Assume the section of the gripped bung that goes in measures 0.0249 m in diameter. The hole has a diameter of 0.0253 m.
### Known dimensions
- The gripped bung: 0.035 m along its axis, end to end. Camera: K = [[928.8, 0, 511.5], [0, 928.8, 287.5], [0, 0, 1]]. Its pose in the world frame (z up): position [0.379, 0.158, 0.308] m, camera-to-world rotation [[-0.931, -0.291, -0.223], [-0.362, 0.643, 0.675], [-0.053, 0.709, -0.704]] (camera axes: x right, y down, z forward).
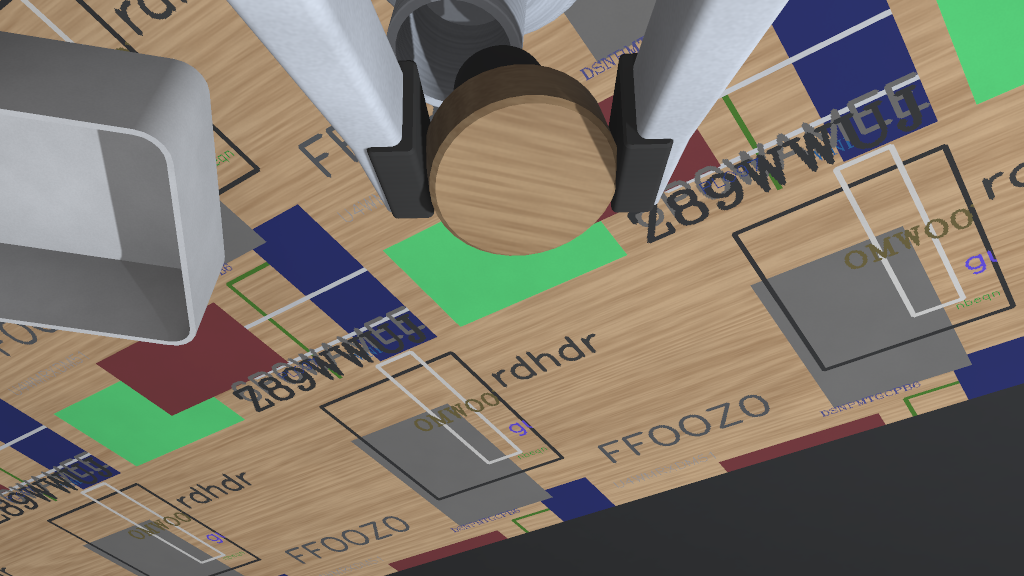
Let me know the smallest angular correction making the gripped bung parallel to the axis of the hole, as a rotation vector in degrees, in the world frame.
[-8, 9, 0]
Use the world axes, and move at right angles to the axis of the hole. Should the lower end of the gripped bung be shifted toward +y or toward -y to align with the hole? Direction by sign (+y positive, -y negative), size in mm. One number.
2.9
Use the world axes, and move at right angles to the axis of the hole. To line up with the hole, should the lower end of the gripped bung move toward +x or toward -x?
+x
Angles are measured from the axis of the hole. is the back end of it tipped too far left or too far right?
right
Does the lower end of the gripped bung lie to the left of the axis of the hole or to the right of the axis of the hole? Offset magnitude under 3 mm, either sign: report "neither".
right
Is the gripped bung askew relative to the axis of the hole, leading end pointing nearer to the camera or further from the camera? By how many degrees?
further, 6°
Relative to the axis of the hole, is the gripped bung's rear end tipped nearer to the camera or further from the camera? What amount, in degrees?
nearer, 6°
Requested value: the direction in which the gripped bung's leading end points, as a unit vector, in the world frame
[0.16, 0.14, -0.98]
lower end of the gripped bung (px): (499, 87)
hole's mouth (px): (453, 53)
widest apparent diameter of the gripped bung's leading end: 92 px
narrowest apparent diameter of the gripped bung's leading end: 81 px
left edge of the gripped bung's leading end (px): (454, 84)
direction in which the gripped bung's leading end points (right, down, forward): [-0.15, -0.65, 0.74]
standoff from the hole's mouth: 11.0 mm
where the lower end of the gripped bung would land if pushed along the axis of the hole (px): (502, 59)
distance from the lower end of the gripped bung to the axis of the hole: 10.8 mm
